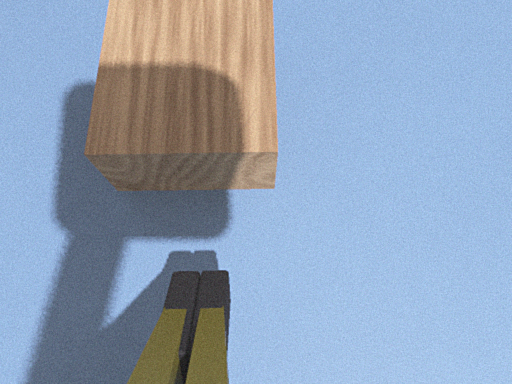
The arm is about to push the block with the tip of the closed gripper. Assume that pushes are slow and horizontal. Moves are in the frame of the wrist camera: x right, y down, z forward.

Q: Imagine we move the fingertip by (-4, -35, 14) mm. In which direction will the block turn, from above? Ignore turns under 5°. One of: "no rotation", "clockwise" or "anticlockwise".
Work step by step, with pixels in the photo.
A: The push goes from (202, 286) to (194, 139).
In the photo, it goes mostly up.
The center of mass is at (193, 96). Projected to the push's height, it's at (191, 88).
The push's line passes through the center of mass.
Pushing up, through the center of mass, slides it with almost no turn.
Answer: no rotation

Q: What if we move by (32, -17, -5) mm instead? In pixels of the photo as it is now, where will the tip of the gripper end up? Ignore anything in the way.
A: (349, 212)
